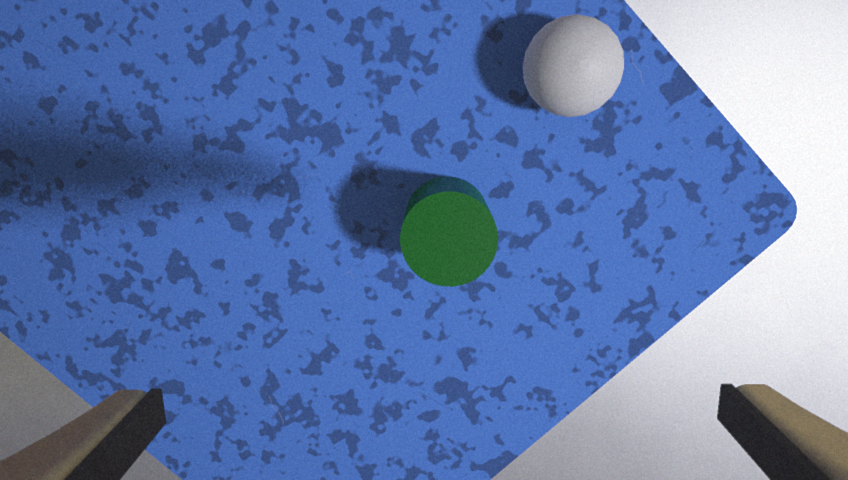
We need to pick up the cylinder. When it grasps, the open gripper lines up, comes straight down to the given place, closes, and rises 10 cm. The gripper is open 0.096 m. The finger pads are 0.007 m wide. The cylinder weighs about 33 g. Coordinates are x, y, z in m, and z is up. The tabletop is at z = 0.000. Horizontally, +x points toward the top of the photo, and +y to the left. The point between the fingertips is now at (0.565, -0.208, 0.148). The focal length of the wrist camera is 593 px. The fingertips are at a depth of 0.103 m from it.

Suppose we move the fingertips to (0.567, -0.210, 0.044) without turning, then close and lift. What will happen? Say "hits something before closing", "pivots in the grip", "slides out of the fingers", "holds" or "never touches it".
never touches it
